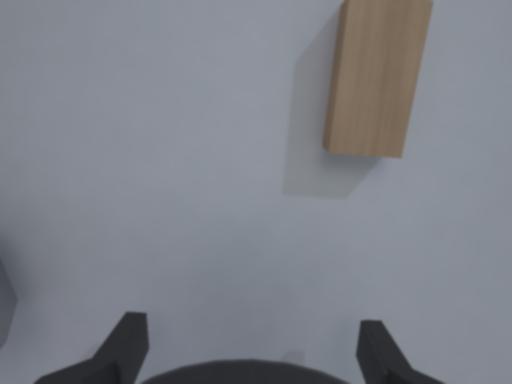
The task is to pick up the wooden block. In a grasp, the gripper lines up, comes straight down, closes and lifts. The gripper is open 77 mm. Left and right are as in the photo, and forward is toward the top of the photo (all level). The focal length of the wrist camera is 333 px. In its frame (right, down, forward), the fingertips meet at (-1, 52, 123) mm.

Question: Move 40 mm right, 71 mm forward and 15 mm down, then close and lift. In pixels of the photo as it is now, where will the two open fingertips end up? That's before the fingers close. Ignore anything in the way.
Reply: (257, 131) and (479, 138)

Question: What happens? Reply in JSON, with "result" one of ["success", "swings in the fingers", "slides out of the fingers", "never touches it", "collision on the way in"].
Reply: {"result": "success"}
